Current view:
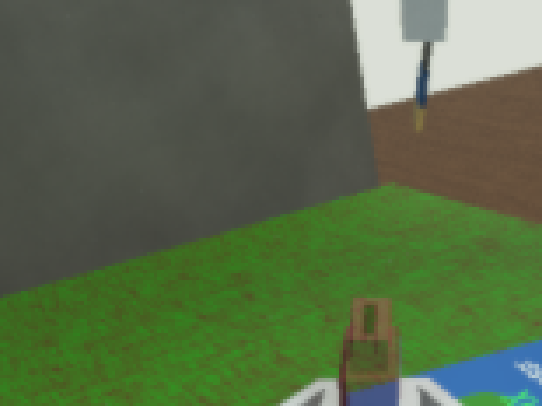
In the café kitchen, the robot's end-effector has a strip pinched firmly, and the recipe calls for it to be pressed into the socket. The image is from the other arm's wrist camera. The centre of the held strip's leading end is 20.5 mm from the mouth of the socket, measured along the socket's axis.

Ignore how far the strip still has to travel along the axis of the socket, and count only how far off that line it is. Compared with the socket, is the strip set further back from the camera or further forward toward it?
Further back

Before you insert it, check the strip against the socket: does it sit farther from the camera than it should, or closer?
Farther

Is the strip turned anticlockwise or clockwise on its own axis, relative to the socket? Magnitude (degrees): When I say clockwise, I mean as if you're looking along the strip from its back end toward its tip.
3° anticlockwise

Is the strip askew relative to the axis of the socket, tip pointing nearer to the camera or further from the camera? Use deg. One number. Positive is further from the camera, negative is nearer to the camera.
0

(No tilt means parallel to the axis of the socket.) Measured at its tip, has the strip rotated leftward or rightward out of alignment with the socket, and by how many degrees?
Leftward, 8°
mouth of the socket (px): (369, 317)
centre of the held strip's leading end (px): (416, 122)
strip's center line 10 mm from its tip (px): (424, 65)
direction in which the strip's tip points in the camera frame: [-0.14, 0.95, 0.28]
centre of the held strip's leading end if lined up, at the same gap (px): (366, 183)
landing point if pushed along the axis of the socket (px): (418, 235)
